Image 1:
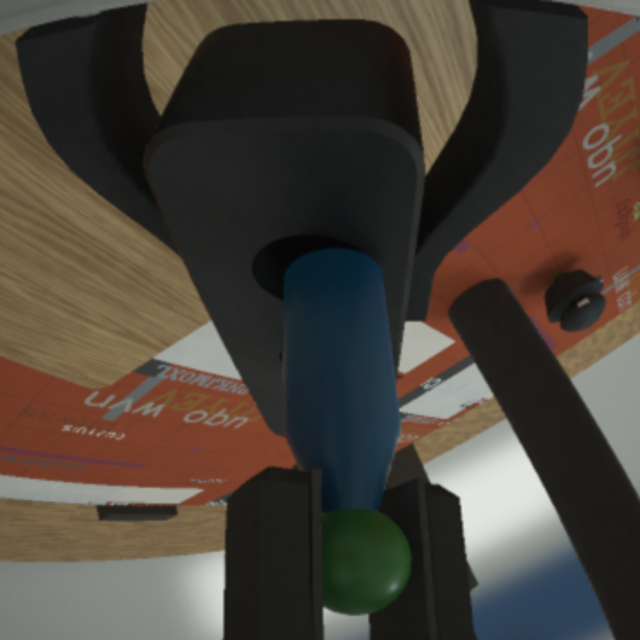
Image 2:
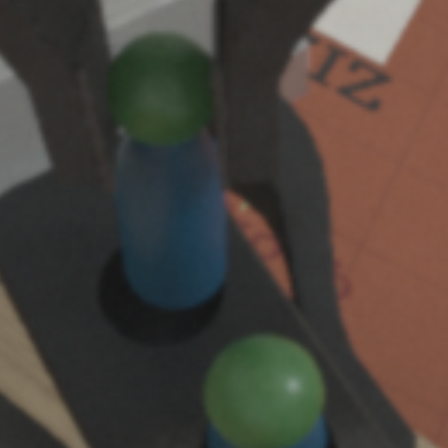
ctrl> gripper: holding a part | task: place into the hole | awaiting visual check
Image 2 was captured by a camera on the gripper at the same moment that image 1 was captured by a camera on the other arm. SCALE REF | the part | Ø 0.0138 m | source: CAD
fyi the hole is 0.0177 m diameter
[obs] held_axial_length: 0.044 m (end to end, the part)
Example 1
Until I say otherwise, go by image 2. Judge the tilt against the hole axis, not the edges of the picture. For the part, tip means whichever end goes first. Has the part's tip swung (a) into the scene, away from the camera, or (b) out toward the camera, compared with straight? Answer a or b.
b
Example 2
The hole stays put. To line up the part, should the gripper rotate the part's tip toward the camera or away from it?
Rotate the tip 3° away from the camera.
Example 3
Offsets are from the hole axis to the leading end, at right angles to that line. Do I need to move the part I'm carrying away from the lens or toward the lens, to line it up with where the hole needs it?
I need to move it toward the lens.
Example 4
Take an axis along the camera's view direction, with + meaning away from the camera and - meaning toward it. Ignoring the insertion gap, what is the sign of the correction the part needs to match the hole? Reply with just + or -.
-
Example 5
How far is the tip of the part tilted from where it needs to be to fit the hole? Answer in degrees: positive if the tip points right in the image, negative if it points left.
-4°
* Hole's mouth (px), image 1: x=312, y=274
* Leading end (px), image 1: x=333, y=277
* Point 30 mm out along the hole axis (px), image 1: x=300, y=484
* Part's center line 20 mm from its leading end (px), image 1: x=341, y=411
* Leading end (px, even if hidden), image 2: x=175, y=265
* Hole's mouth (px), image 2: x=161, y=287
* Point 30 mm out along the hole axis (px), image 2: x=131, y=172
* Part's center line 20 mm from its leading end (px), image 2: x=169, y=183
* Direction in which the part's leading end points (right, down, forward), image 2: [-0.04, 0.64, 0.77]
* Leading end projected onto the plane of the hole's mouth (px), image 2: x=176, y=270
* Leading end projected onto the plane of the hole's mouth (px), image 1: x=333, y=269
